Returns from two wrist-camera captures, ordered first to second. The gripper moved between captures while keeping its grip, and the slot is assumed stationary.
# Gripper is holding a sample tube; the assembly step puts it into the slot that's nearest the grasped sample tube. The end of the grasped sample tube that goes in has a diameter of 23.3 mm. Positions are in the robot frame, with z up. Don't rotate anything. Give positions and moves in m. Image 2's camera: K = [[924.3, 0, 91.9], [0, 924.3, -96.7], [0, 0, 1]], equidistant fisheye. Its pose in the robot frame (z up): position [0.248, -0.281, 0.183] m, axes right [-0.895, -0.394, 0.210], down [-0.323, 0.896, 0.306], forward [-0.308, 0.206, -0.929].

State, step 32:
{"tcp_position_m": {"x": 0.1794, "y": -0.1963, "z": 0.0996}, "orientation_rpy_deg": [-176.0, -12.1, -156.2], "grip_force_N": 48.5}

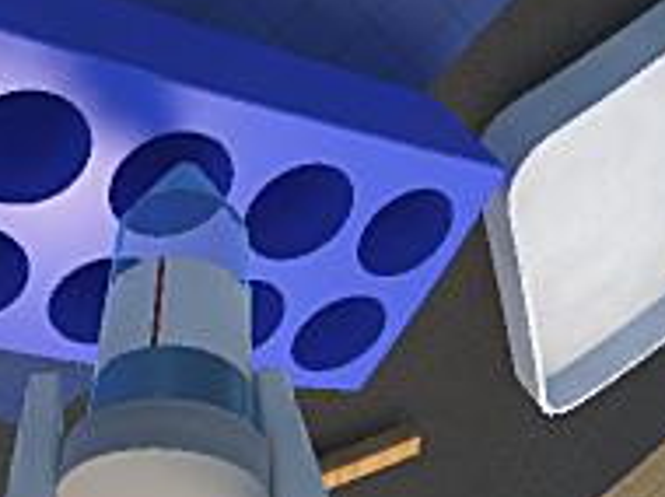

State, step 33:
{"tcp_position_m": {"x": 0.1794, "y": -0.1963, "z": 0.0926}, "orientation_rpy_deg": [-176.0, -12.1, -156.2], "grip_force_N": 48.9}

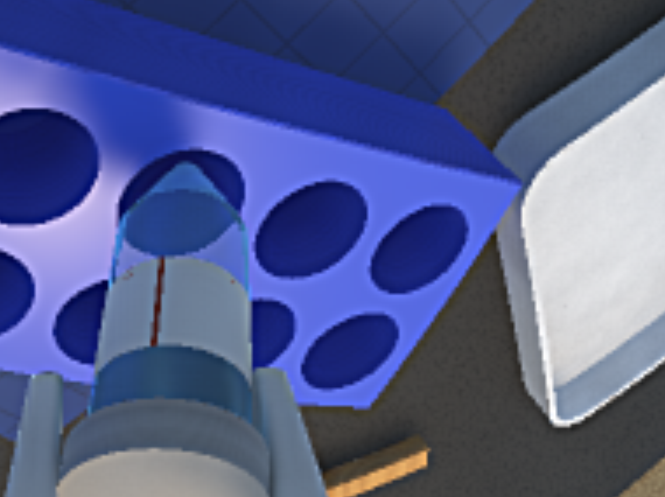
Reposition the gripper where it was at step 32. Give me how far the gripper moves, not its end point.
{"x": 0.0000, "y": 0.0000, "z": 0.0070}
